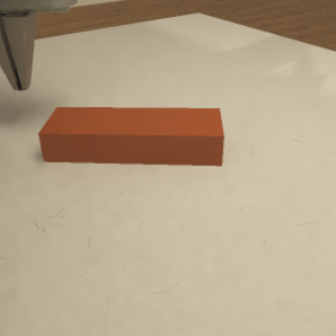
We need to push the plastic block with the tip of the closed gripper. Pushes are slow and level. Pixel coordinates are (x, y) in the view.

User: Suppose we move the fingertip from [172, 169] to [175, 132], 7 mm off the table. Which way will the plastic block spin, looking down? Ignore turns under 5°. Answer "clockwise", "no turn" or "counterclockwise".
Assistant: counterclockwise
